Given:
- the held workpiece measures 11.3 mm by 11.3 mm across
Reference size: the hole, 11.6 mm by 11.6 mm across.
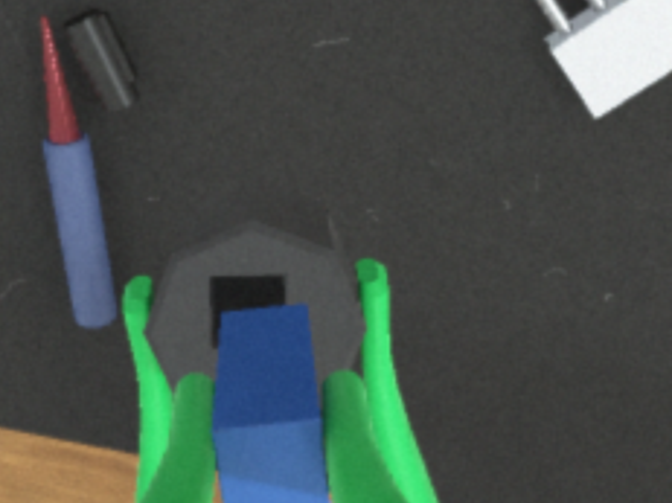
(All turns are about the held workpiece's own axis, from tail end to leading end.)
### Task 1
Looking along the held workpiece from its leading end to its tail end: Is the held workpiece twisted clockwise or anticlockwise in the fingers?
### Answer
Clockwise

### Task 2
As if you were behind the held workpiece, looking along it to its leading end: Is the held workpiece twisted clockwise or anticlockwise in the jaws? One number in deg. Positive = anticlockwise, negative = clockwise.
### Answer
5

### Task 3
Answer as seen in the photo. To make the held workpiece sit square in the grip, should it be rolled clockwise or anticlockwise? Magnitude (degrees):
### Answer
5° clockwise
